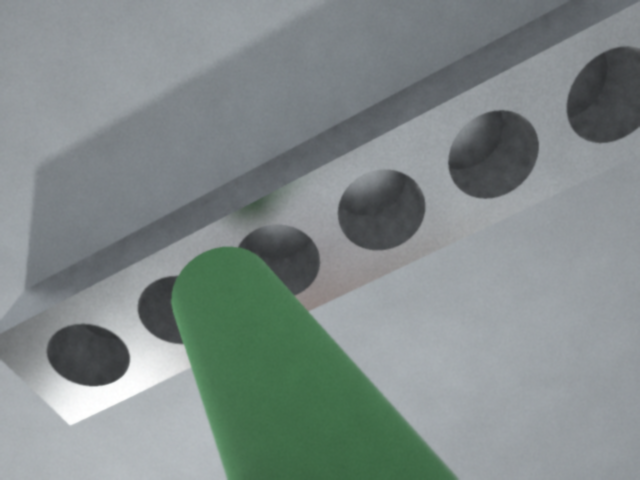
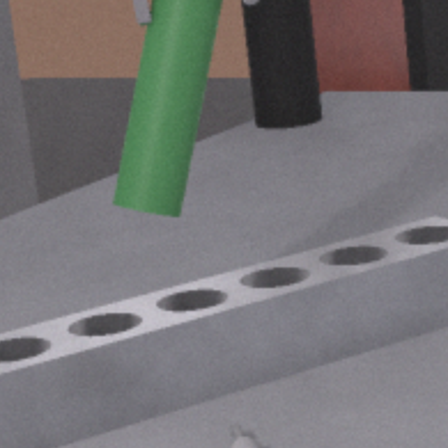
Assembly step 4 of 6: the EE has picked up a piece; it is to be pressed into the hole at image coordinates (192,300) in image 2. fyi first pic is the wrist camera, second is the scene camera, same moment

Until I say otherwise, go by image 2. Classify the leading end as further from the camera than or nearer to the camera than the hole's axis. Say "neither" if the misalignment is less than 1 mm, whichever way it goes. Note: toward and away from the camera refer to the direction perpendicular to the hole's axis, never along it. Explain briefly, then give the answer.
Image 2: leading end at (146, 210), hole at (192, 300)
Image 1: leading end at (224, 295), hole at (277, 263)
Let g be the gap along the axis, d the offset away from image 2's camera, and s the offset to the right in image 2
s ≈ -11.4 mm
In image 2 it looks 32.1 mm out along the axis: 0.96 g + 0.28 d = 32.1
In image 1 it looks 7.3 mm out along the axis: 0.49 g - 0.87 d - 0.04 s = 7.3
Solving: g = 30.7 mm, d = 9.4 mm
=> Further
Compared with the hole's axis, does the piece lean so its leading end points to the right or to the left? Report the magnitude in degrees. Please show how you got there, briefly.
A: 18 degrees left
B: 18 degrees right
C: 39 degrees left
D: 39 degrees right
Leading end at (146, 210)
50 mm back along its center line: (175, 64)
If it were straight, that would be at (127, 63)
The difference has a component of 47.1 px to the right
At about 3.02 px/mm, that's 47.1 / 3.02 = 15.6 mm
Its tail end leans asin(15.6 / 50) = 18° that way, so its leading end points to the left
=> A
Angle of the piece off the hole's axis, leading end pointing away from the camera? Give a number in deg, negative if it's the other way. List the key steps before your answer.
If it were straight, the piece would be seen about 77° from end-on
It's seen about 86° from end-on
Its tail end leans 86 - 77 = 9° further from the camera, so its leading end points nearer to the camera
=> -9
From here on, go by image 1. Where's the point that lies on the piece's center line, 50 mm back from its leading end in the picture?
(302, 429)
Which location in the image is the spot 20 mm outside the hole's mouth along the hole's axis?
(277, 302)
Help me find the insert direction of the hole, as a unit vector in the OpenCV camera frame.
[-0.07, -0.46, 0.89]
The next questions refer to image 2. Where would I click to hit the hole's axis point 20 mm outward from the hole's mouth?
(185, 243)
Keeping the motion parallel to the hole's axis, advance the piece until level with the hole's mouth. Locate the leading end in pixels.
(157, 296)
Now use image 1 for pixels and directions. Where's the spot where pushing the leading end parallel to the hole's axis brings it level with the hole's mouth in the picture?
(234, 234)
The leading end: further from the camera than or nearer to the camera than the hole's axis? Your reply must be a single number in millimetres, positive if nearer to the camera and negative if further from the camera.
8.1
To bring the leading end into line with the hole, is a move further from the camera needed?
Yes
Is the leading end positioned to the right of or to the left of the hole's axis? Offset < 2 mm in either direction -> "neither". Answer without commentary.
Left
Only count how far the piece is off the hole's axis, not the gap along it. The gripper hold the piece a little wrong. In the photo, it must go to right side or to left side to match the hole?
Right side
